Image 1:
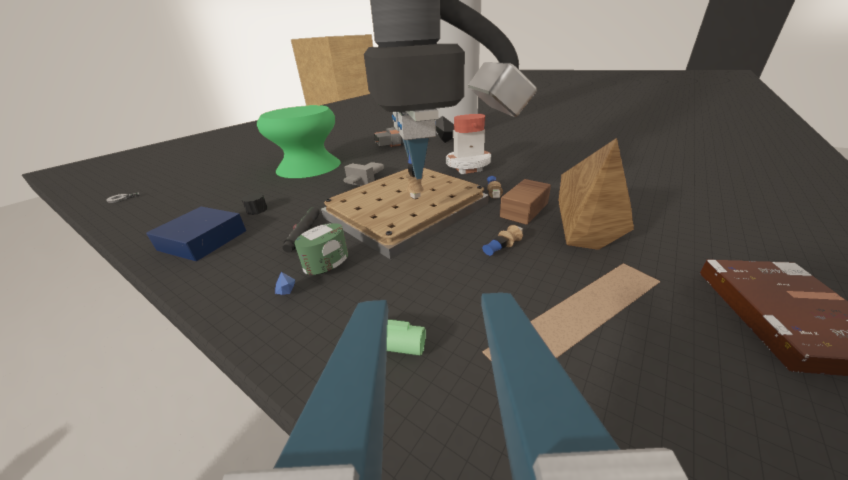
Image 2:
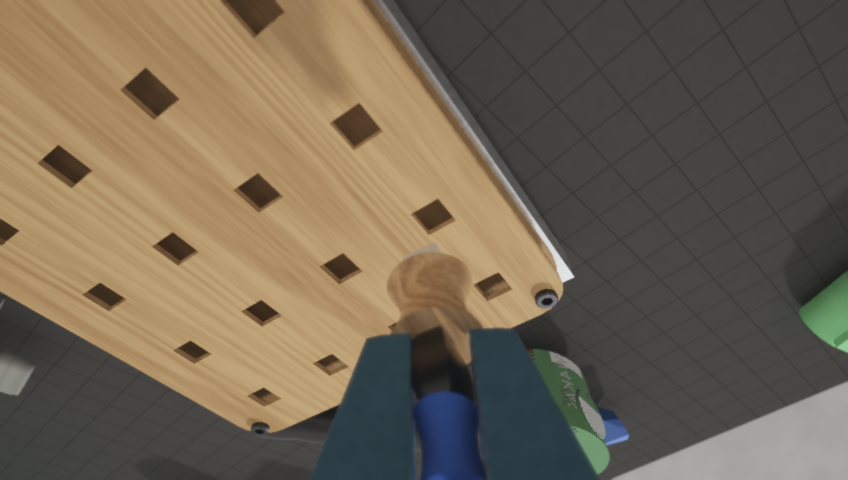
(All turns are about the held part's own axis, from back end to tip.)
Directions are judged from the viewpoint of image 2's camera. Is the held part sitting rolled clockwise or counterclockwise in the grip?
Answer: counterclockwise
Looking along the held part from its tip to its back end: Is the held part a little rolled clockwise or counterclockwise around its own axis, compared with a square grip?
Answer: clockwise
